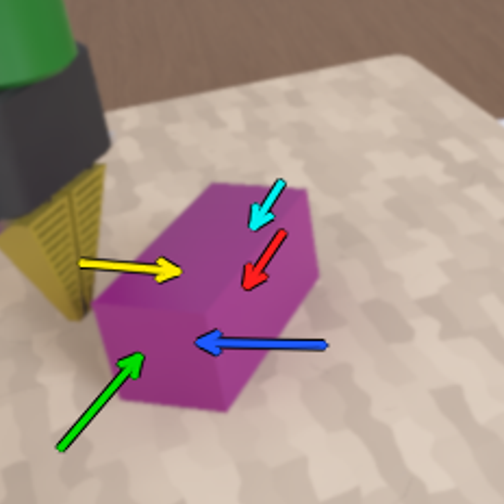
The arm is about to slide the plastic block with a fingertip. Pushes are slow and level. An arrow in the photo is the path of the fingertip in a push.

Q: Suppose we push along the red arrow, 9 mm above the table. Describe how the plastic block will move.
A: It slides along with almost no turn.
